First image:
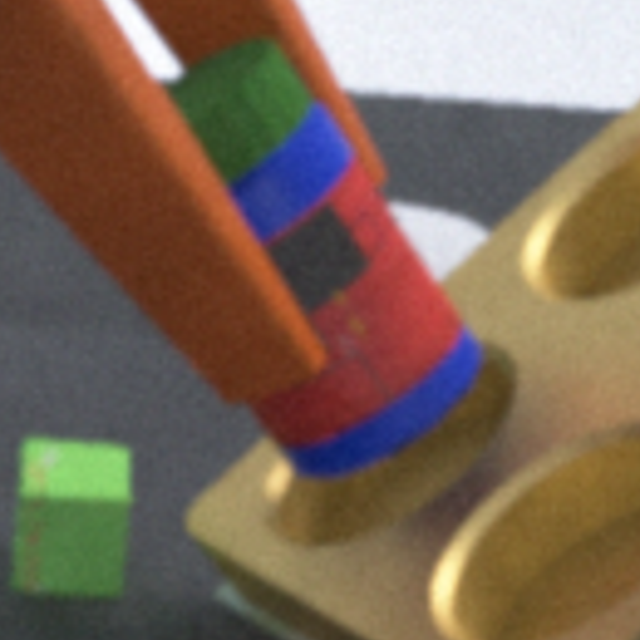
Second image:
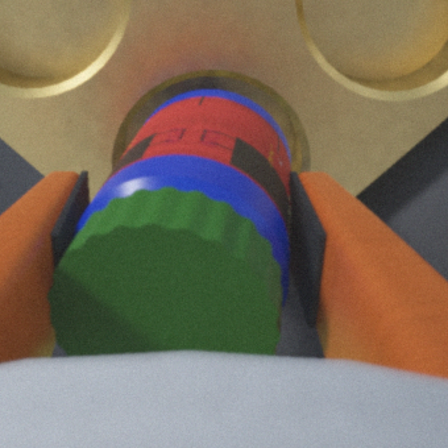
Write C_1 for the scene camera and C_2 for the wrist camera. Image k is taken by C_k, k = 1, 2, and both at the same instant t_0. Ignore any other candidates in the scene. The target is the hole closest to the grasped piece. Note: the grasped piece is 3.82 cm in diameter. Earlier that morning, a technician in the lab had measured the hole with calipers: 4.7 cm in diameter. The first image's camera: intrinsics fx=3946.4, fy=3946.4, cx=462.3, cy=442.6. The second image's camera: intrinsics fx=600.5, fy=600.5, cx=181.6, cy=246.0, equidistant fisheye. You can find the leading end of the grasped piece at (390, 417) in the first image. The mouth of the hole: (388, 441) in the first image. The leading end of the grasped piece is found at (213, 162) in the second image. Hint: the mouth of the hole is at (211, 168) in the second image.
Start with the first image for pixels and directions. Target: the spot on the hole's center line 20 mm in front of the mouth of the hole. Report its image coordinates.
(326, 356)
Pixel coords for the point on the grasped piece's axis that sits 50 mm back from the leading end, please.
(231, 177)
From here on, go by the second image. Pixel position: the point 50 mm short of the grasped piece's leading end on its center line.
(177, 273)
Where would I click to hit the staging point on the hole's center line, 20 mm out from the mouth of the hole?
(214, 199)
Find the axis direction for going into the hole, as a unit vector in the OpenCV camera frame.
[0.01, -0.47, 0.88]
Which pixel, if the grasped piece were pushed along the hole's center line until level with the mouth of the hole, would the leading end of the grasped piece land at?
(212, 156)
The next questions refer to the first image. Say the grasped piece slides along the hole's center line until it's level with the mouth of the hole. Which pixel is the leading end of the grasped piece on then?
(404, 436)
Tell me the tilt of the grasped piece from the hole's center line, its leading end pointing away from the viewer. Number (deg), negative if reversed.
-9
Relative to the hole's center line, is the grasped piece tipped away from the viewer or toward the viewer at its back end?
Away
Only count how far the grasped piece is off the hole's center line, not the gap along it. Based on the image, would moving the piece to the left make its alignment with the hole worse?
No
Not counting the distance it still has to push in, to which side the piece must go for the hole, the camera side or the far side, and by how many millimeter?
To the far side, 2 mm.
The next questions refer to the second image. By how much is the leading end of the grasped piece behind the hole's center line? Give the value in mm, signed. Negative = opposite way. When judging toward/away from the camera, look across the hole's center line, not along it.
-3
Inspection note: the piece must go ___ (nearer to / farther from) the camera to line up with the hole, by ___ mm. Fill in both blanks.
Farther from, 3 mm
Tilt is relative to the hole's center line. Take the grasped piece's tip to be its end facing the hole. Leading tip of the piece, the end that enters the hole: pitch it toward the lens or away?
Away
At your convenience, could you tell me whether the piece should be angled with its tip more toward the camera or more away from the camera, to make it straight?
Away
